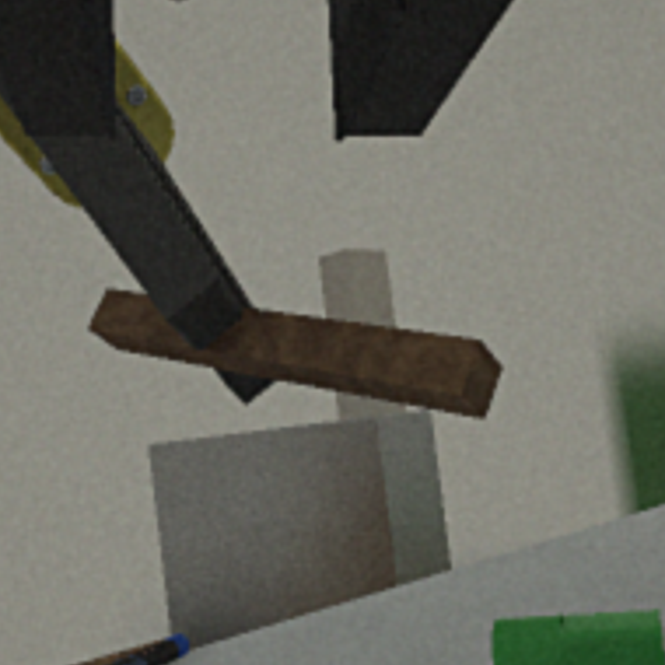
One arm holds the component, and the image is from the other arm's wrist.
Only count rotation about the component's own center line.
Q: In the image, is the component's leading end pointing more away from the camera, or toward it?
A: Toward
